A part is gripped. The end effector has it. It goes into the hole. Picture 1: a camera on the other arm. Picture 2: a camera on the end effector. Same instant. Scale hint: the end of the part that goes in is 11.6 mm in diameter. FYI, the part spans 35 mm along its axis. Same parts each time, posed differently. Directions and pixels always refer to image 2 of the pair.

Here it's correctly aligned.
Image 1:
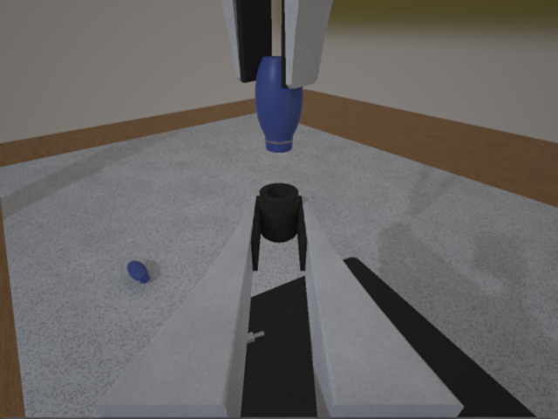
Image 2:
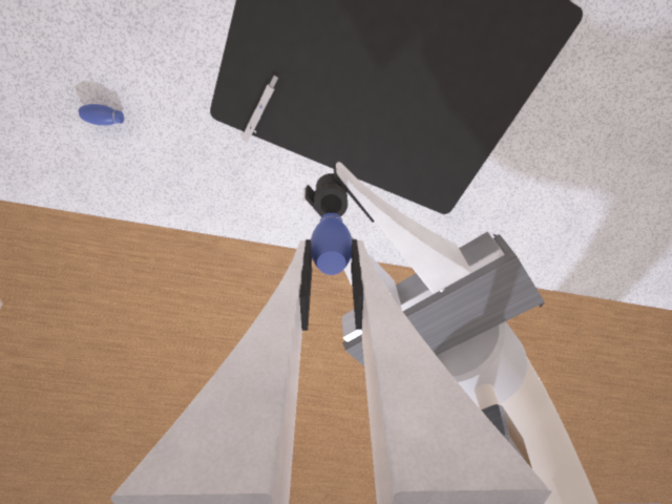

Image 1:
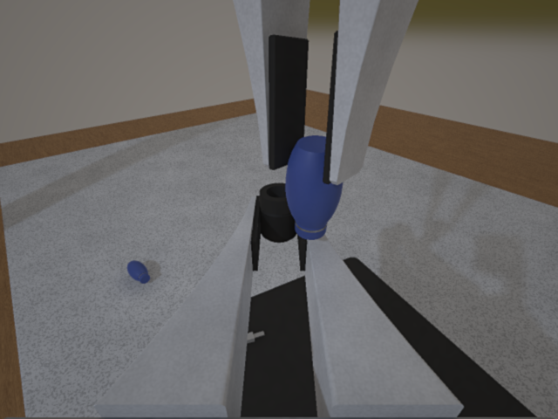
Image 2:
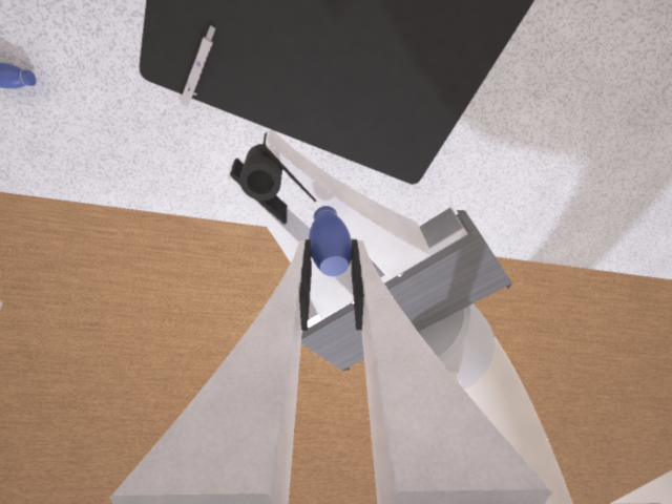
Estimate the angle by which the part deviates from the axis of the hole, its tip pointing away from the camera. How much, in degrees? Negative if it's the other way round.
-5
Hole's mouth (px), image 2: (260, 182)
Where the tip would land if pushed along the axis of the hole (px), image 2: (325, 214)
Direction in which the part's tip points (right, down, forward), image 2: [-0.13, -0.68, 0.72]
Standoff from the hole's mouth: 0.8 mm

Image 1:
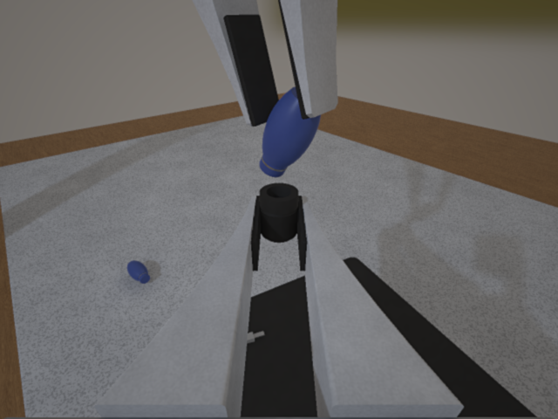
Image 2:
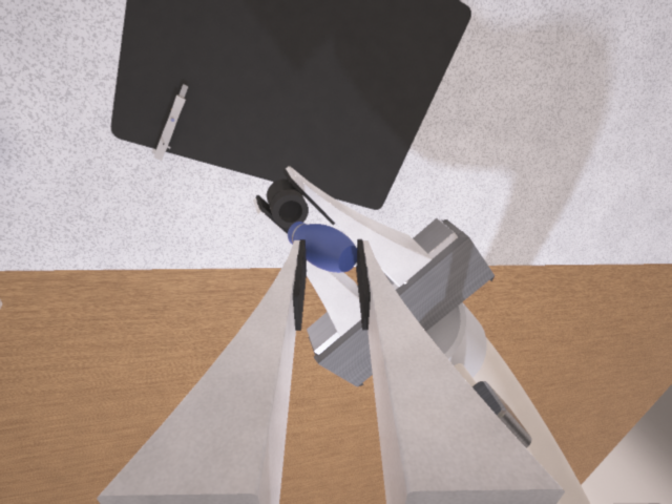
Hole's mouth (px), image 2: (290, 211)
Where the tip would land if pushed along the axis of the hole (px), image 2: (291, 221)
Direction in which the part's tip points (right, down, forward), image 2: [-0.69, -0.34, 0.64]
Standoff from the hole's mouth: 13.4 mm

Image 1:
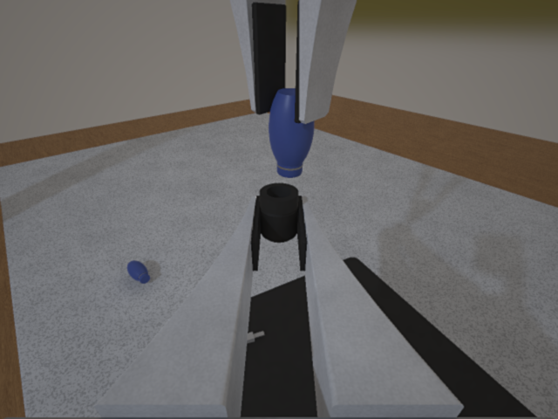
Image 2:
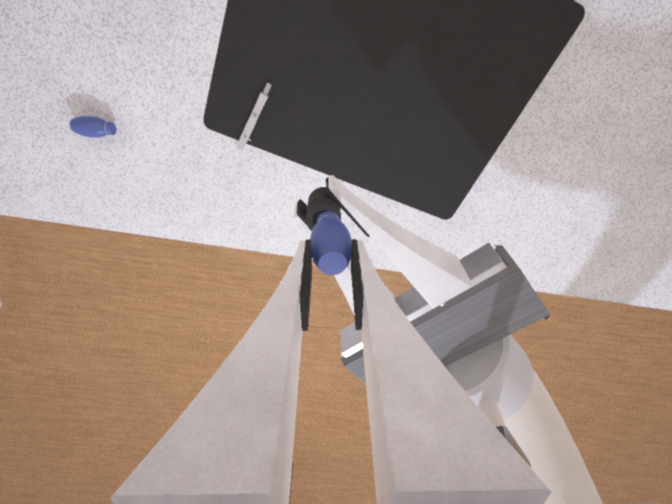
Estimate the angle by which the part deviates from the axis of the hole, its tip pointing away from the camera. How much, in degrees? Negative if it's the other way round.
-2
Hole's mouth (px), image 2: (323, 220)
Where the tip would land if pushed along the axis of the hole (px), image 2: (328, 213)
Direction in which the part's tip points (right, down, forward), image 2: [-0.06, -0.57, 0.82]
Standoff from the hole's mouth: 9.2 mm

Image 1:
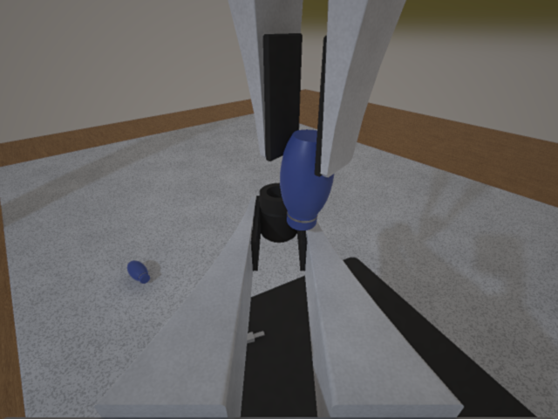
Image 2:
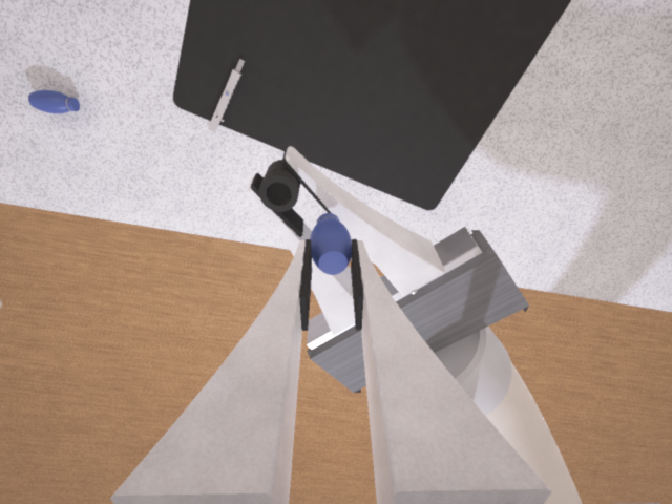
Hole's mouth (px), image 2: (278, 194)
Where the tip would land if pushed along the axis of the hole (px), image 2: (328, 222)
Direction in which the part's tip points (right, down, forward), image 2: [-0.07, -0.54, 0.84]
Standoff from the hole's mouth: 0.5 mm

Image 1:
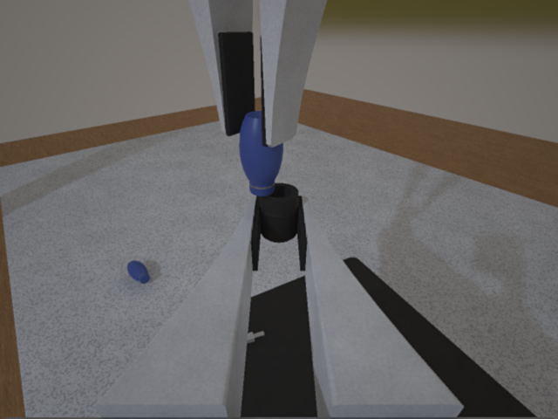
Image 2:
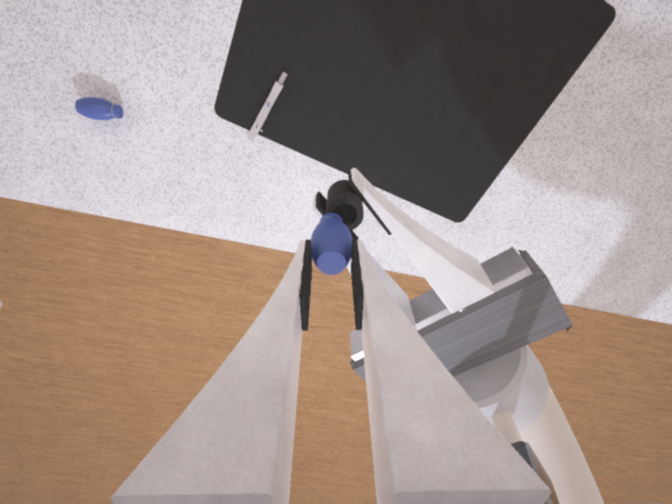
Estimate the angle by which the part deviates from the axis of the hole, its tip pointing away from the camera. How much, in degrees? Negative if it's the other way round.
0
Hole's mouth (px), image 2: (345, 215)
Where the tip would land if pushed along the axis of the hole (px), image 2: (331, 222)
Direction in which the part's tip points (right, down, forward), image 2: [-0.01, -0.54, 0.84]
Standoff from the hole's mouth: 0.3 mm
